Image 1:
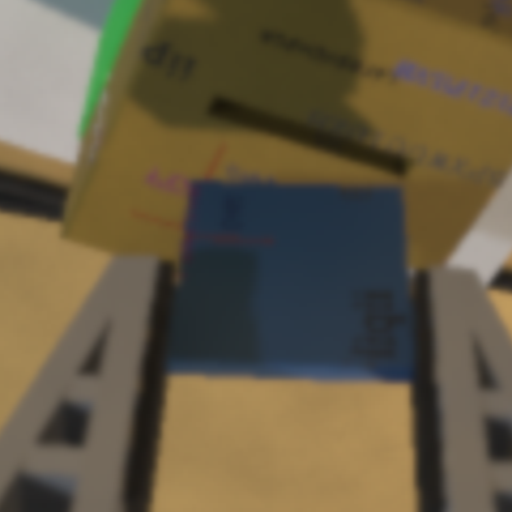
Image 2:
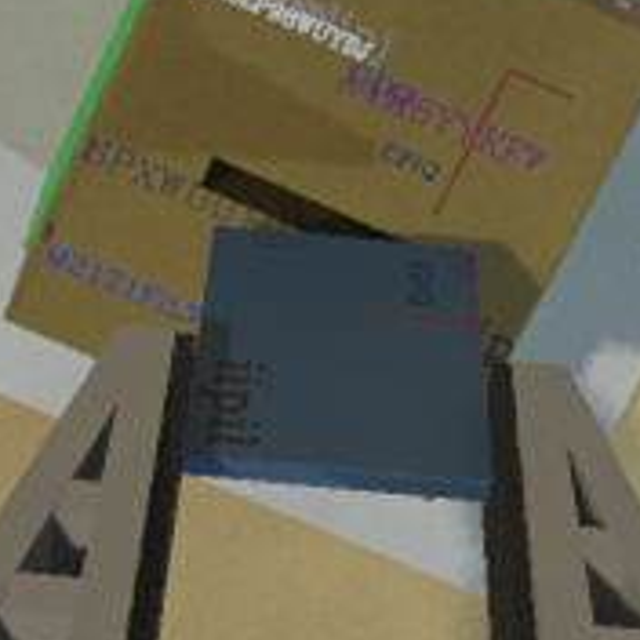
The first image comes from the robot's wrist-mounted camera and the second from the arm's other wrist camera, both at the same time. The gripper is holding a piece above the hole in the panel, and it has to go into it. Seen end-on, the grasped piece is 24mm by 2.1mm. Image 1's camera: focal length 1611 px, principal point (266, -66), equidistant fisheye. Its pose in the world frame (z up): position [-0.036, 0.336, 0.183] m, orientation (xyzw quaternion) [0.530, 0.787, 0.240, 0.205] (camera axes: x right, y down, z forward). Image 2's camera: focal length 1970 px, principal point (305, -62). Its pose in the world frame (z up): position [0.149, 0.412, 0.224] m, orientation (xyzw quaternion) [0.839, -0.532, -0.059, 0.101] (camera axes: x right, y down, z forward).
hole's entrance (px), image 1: (312, 137)
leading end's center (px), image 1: (296, 189)
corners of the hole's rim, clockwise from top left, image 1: (214, 94), (417, 160), (405, 178), (204, 114)
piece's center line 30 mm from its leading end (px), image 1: (290, 360)
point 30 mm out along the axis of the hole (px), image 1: (298, 338)
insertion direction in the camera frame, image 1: [0.07, -0.60, 0.80]
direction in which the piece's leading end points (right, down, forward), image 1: [0.04, -0.42, 0.91]
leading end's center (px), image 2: (343, 245)
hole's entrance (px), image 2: (326, 224)
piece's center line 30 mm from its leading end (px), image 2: (336, 462)
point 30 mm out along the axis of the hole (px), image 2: (333, 362)
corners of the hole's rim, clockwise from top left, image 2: (213, 155), (452, 261), (437, 291), (198, 186)
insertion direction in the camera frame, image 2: [-0.01, -0.23, 0.97]
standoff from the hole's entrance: 7.6 mm
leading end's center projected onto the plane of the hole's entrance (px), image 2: (341, 215)
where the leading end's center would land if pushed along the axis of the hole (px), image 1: (300, 143)

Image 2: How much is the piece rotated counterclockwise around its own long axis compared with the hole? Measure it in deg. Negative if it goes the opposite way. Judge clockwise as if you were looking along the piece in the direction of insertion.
20

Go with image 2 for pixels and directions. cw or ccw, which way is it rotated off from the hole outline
ccw

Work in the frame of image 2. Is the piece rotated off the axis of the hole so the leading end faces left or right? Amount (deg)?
right, 3 degrees

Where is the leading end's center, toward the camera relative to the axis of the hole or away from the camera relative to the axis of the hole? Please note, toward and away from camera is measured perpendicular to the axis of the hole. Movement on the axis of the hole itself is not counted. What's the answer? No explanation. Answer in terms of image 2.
toward

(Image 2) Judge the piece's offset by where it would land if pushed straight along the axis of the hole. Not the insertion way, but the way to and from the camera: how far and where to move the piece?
0.8 mm farther from the camera

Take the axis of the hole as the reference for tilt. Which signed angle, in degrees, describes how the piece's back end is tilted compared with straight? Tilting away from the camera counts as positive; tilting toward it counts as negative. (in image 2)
+11°

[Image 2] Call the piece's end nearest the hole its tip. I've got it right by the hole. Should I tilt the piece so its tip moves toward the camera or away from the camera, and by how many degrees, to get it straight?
Tip away from the camera, 11°

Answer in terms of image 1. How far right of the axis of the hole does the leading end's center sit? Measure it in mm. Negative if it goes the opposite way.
-1.3

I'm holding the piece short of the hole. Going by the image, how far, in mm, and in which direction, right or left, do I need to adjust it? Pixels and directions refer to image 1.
1.3 mm, right
